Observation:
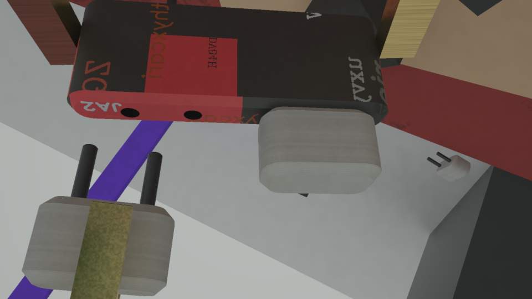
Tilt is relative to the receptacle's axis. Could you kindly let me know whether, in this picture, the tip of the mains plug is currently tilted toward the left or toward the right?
The tip is tilted toward the right.

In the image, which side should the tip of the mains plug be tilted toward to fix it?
Left

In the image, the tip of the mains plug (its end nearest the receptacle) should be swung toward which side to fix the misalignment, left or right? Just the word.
left

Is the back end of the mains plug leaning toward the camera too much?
No

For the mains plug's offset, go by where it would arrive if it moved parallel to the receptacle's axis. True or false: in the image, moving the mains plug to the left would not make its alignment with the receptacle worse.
False

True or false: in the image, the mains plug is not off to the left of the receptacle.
False

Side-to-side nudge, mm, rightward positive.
10.0 mm

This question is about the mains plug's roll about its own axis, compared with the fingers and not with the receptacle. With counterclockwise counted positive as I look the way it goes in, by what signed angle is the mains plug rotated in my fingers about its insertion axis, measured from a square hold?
6°

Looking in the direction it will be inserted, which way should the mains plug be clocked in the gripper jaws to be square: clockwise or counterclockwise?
Clockwise

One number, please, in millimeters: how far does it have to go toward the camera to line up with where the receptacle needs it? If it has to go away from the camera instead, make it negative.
+5.1 mm

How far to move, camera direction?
5.1 mm toward the camera.

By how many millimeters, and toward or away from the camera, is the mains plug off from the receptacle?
5.1 mm away from the camera.

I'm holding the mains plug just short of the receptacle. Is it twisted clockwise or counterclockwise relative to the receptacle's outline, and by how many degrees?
Clockwise, 4 degrees.
